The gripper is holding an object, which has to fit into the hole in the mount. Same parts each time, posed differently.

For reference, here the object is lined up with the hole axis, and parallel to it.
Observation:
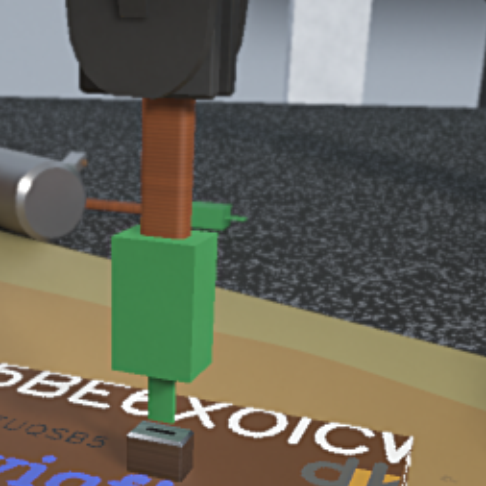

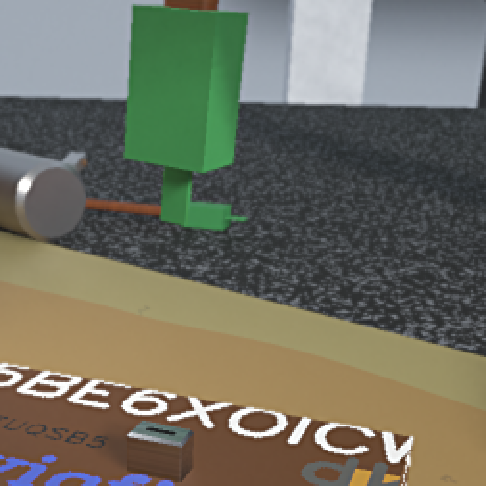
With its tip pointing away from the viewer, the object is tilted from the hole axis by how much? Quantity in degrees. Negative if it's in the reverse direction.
4
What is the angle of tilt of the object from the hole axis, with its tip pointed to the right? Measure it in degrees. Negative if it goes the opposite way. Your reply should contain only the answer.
-3
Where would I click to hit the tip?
(174, 222)
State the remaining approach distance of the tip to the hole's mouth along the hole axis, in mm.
27 mm
